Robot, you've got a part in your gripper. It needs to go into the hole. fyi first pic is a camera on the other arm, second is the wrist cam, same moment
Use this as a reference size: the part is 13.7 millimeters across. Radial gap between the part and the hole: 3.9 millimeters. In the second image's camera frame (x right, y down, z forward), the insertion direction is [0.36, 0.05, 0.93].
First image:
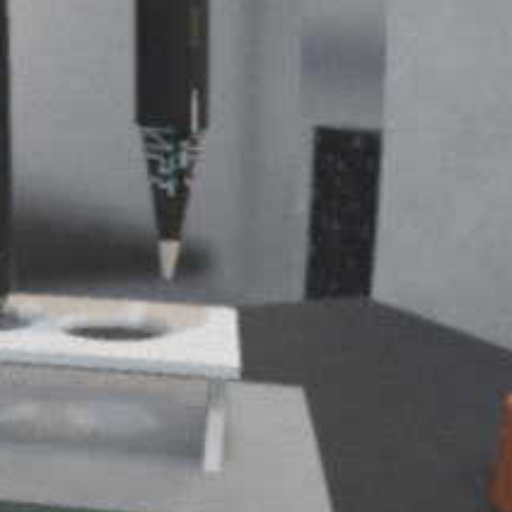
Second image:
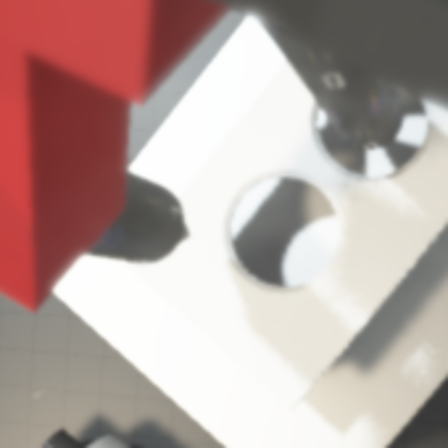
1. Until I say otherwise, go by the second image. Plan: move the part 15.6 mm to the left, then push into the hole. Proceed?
No. That move goes the wrong way. Shift the part 15.6 mm to the right. Then push it straight in.
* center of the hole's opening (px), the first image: [112, 326]
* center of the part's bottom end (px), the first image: [167, 276]
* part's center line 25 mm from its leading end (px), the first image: [171, 144]
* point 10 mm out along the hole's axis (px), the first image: [113, 277]
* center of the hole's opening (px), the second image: [282, 230]
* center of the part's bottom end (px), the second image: [188, 235]
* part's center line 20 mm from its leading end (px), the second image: [158, 226]
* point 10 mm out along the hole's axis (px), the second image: [274, 226]
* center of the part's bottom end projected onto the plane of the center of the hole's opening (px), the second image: [205, 239]
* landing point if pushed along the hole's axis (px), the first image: [164, 344]
